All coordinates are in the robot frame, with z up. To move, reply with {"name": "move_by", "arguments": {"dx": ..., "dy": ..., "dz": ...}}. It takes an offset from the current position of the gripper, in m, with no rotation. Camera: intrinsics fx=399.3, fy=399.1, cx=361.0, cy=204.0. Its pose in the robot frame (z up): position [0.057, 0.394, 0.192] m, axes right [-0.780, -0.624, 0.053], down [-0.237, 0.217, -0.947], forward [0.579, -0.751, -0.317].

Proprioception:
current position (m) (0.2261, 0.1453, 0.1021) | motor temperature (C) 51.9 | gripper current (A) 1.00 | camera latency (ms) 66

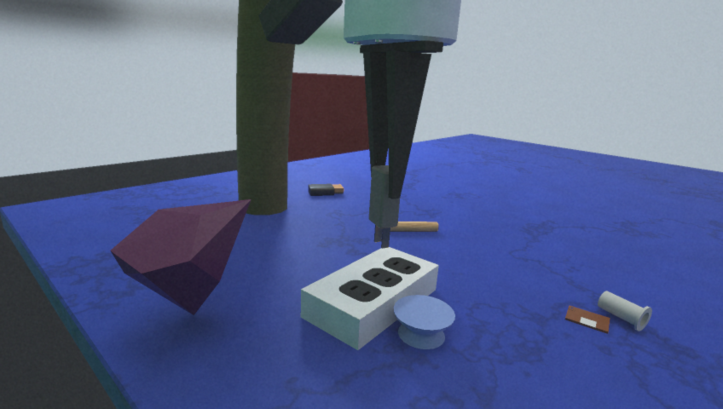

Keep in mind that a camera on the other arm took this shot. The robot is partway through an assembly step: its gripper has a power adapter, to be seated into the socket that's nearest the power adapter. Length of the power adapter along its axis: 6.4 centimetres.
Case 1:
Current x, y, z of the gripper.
(0.2261, 0.1453, 0.1021)
